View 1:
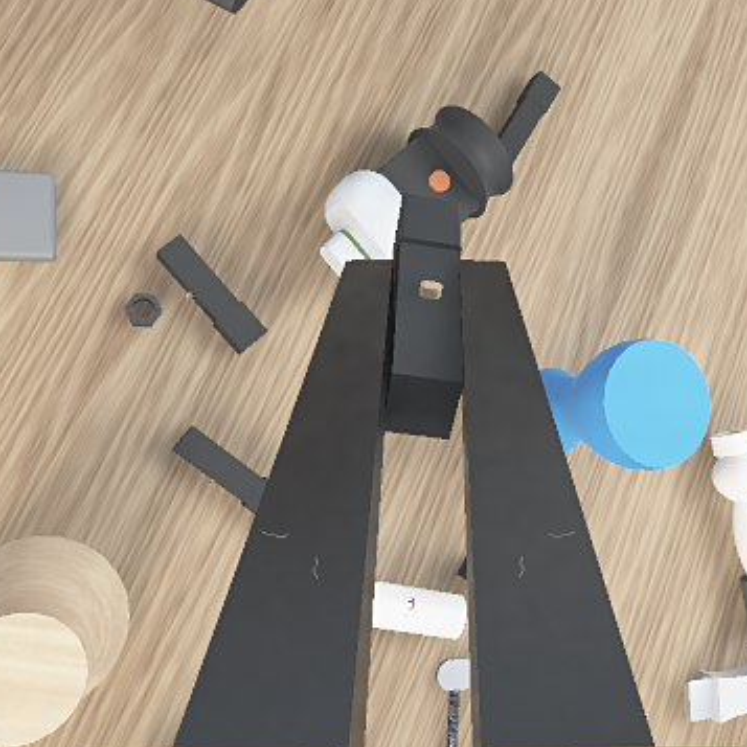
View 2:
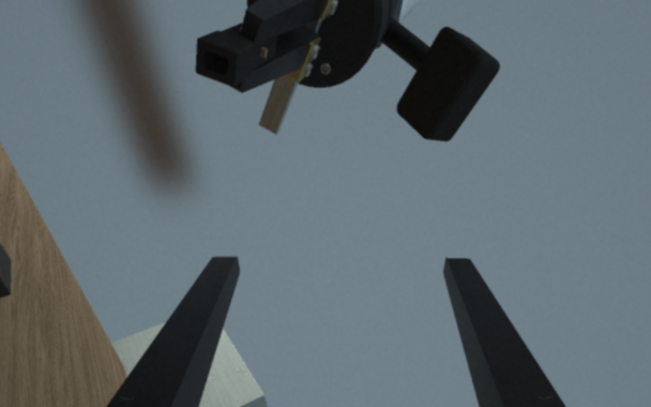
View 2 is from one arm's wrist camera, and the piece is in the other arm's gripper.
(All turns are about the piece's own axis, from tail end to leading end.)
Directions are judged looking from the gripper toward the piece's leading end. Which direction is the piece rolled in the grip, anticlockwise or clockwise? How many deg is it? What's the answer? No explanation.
10° clockwise
